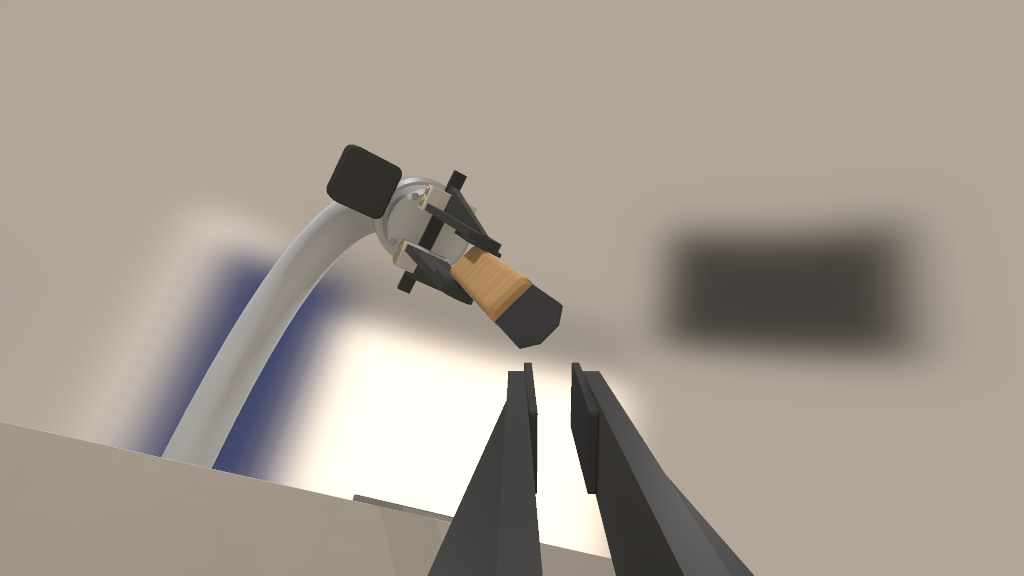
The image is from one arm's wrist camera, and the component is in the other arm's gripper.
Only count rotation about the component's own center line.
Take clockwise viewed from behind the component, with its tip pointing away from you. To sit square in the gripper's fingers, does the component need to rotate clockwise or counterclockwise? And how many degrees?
clockwise, 20°
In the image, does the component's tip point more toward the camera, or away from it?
toward
